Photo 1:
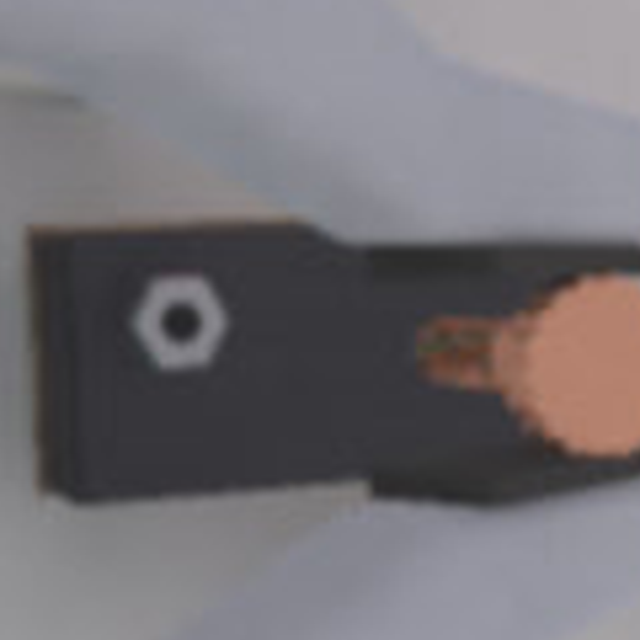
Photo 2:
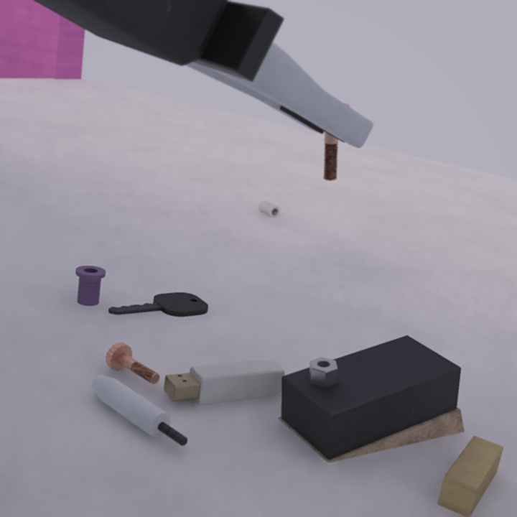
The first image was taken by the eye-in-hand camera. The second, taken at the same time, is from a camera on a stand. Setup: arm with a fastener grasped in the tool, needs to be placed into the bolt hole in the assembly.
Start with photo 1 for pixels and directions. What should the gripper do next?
It's lined up and straight, so push it straight in.
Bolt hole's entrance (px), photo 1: [181, 322]
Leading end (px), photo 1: [444, 350]
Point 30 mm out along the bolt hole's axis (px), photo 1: [261, 331]
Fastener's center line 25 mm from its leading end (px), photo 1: [597, 365]
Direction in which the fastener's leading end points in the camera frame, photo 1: [-0.53, 0.00, 0.85]
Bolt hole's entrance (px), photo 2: [323, 364]
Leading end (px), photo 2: [330, 178]
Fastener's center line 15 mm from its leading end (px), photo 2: [331, 137]
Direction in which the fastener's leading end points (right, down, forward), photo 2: [0.01, 0.92, 0.39]
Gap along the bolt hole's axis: 75.6 mm
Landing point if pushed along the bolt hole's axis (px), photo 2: [323, 364]
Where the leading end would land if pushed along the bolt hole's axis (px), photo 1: [181, 322]
